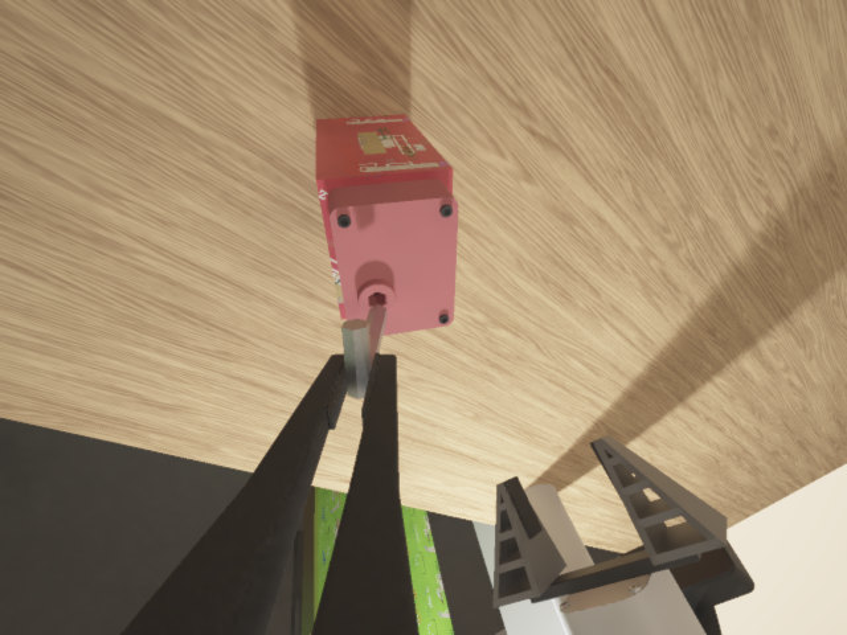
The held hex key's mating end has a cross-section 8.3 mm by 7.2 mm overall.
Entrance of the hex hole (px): (377, 300)
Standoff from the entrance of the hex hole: 10.3 mm
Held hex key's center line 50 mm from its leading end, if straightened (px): (397, 401)
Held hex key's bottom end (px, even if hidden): (378, 312)
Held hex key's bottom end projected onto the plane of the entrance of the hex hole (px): (375, 298)
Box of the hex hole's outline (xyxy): [368, 292, 386, 307]
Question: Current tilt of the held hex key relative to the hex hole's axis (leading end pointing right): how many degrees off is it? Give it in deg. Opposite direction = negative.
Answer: +11
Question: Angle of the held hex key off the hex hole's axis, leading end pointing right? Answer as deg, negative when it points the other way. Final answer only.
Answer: +11
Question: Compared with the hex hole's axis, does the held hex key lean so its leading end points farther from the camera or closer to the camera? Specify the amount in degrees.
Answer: Farther, 16°
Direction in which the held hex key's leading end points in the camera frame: [0.00, -0.38, 0.92]
